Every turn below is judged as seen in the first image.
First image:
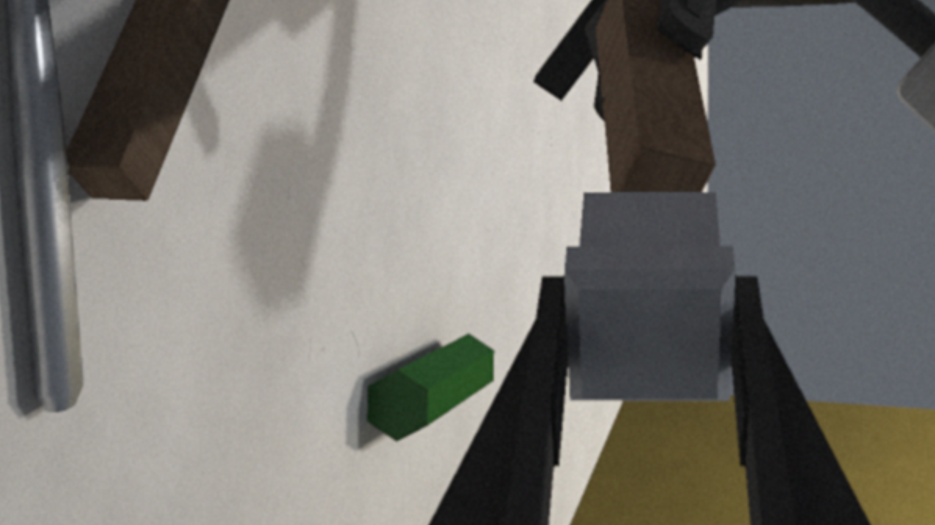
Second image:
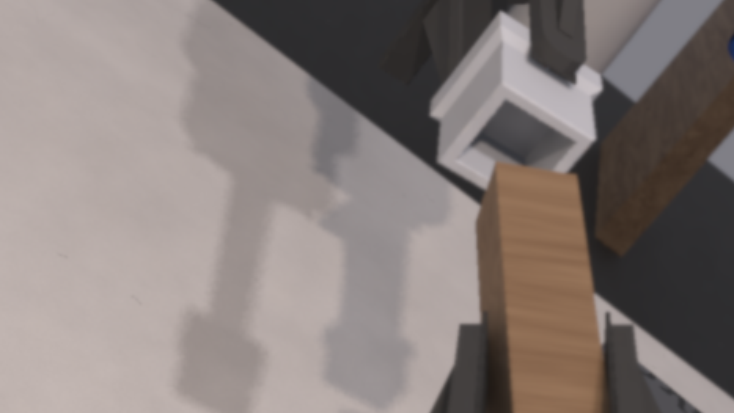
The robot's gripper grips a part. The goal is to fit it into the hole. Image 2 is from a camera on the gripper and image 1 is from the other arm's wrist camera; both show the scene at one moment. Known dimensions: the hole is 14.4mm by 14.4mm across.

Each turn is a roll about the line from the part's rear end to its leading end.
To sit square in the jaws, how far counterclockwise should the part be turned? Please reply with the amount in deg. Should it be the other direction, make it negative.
-15.7
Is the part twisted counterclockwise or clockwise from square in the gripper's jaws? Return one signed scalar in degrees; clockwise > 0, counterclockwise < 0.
-15.7
